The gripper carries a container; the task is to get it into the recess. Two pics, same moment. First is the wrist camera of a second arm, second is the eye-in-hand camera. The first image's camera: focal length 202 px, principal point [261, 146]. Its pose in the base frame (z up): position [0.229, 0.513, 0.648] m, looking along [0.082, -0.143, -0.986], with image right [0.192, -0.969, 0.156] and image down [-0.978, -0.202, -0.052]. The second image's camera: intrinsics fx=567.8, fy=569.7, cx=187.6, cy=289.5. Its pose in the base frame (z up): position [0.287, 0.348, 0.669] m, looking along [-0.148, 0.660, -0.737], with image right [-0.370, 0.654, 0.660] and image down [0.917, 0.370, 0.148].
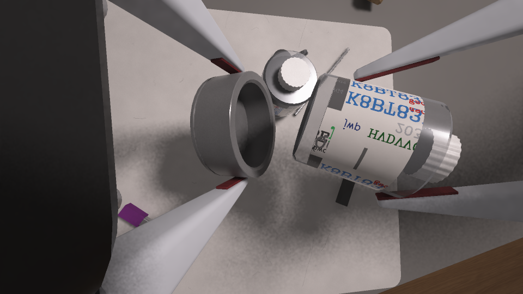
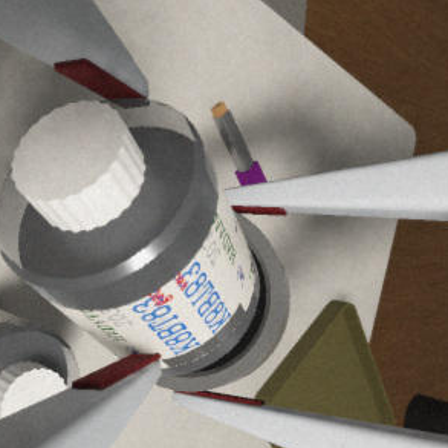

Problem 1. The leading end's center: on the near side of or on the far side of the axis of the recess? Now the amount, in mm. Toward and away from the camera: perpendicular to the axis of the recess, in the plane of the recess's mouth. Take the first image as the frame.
Near side, 5.5 mm

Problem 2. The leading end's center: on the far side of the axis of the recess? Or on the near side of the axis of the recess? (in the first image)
Near side
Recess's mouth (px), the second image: [188, 295]
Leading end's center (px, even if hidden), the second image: [178, 297]

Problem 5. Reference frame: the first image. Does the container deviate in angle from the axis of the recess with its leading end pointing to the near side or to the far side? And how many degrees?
Near side, 7°

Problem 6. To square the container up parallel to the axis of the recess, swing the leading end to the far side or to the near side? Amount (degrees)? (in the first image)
Far side, 7°
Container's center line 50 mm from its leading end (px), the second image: [114, 213]
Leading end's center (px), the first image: [306, 117]
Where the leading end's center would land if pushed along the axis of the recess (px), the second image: [201, 305]
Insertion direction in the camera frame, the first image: [-0.92, 0.00, 0.40]
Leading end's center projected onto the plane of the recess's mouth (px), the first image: [254, 120]
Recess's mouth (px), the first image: [258, 125]

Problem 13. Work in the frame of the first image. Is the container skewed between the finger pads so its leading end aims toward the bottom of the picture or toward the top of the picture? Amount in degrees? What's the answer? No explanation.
Up, 31°
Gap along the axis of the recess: 36.1 mm

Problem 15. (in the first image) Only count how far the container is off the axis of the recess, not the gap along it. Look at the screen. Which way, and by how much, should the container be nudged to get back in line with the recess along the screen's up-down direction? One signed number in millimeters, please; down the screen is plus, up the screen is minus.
+3.7 mm
